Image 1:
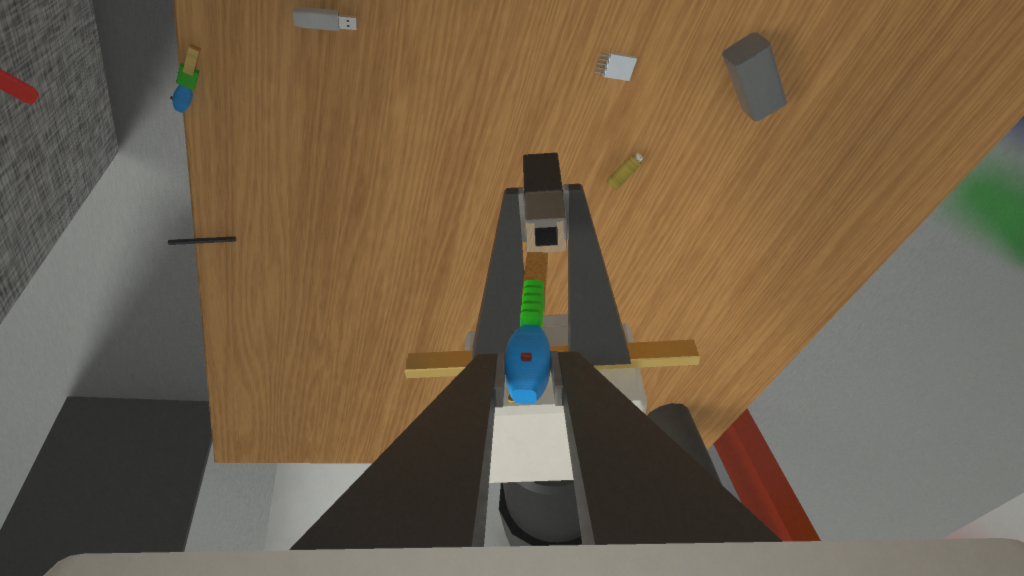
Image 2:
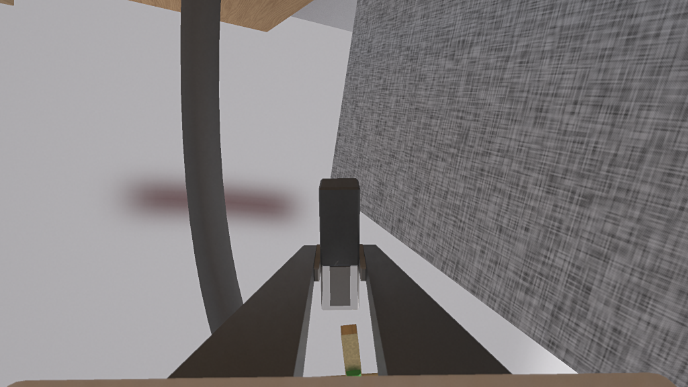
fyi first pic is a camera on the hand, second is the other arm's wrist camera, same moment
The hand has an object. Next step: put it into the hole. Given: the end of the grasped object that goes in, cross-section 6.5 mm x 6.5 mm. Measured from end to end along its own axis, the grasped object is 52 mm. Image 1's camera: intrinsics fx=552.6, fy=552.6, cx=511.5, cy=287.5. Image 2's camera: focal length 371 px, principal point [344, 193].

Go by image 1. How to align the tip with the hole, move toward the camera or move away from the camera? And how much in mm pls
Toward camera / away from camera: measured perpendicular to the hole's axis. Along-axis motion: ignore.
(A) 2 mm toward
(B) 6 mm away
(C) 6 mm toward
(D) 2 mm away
D

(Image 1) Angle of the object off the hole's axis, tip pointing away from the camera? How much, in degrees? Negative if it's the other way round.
-1.3

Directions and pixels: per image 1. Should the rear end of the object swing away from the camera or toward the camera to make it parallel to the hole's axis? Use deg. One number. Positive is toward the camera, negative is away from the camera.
+1.3

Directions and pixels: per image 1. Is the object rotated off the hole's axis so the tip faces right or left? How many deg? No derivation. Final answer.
right, 5.6 deg

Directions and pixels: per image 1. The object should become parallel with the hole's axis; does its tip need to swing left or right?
left

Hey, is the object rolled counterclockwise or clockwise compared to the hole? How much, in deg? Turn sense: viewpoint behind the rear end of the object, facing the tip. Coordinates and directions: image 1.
clockwise, 1.9 deg
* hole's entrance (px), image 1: [546, 236]
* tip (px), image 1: [537, 259]
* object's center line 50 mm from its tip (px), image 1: [525, 391]
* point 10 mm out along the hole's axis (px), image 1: [547, 255]
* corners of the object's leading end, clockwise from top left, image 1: [527, 251], [548, 251], [548, 268], [527, 267]
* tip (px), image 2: [348, 329]
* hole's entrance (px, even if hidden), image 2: [340, 300]
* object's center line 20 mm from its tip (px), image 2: [353, 372]
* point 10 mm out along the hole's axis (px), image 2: [340, 323]
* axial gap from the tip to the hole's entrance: 14 mm
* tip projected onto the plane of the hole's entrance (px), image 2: [348, 297]
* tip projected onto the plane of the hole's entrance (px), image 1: [536, 233]

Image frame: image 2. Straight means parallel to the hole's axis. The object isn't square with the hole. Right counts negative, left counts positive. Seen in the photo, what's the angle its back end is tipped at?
-5.6°

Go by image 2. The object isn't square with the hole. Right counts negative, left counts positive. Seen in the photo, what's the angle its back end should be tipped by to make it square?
5.6°
